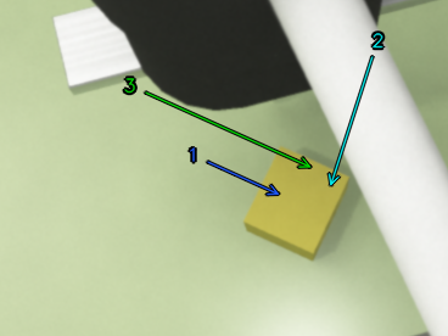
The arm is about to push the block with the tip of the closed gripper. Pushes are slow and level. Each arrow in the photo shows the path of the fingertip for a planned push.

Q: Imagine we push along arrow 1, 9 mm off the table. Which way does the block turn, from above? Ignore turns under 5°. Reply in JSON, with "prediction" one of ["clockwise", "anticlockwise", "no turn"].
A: {"prediction": "no turn"}
